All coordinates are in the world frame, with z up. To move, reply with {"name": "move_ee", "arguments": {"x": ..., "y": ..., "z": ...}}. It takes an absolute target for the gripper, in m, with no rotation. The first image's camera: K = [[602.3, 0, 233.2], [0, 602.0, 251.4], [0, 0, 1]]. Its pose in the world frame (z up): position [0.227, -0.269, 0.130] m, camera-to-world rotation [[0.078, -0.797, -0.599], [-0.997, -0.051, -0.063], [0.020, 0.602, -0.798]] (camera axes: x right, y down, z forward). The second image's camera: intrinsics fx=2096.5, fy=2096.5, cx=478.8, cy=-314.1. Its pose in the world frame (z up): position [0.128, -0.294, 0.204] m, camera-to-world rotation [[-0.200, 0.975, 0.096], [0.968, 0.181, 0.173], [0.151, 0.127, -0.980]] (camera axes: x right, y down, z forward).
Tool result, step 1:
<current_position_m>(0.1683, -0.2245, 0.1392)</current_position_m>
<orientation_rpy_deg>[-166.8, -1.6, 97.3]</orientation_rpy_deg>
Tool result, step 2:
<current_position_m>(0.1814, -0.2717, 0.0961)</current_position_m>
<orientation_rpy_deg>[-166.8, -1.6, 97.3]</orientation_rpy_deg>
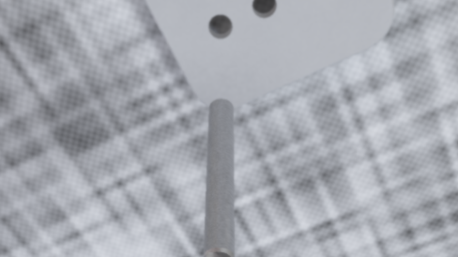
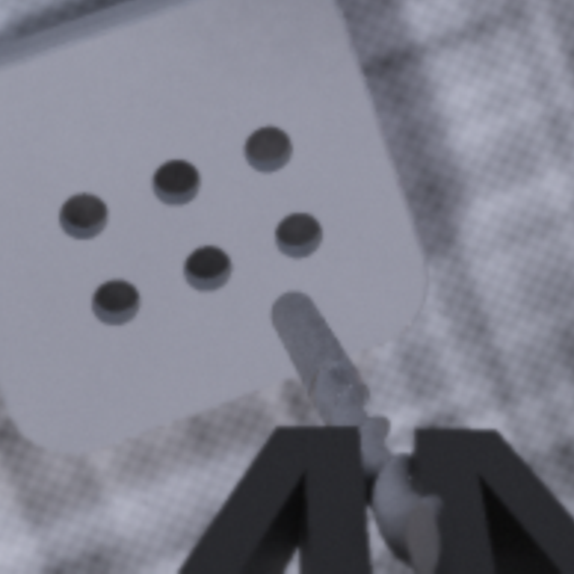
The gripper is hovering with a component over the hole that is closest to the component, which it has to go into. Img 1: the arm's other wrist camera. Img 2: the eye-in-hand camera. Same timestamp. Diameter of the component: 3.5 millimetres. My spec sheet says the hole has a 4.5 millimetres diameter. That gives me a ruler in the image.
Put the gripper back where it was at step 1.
{"name": "move_ee", "arguments": {"x": 0.1683, "y": -0.2245, "z": 0.1392}}
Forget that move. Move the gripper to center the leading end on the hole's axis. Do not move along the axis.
{"name": "move_ee", "arguments": {"x": 0.1815, "y": -0.2717, "z": 0.0961}}
